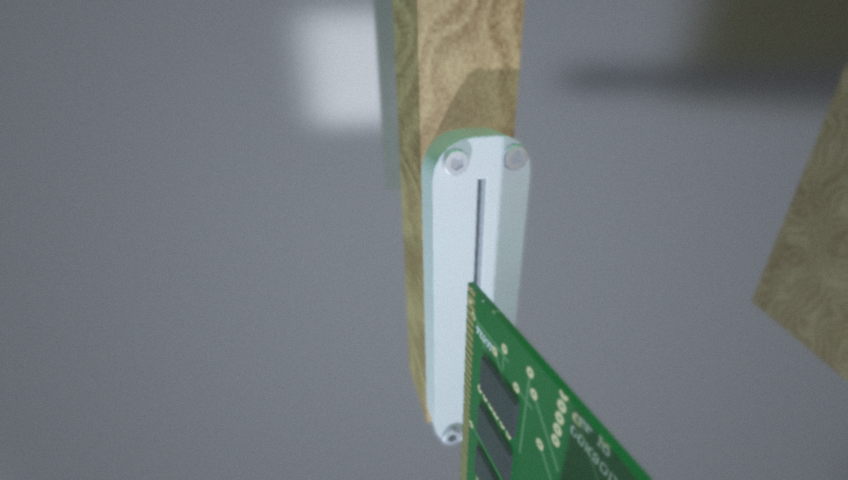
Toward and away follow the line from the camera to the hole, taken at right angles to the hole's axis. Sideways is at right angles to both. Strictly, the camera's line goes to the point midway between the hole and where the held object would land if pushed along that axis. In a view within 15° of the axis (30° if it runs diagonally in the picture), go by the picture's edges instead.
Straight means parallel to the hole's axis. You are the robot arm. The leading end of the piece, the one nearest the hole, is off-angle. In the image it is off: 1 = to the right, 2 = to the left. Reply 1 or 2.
2
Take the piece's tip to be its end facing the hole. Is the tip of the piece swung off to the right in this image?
No.
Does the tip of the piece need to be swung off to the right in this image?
Yes.
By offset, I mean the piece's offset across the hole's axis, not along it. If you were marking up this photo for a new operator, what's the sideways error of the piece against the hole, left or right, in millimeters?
Left, 16.5 mm
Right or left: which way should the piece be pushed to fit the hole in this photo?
It should be pushed to the right.
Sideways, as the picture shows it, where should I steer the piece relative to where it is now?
Further right
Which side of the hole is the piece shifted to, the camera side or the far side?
The far side, 10.0 mm.
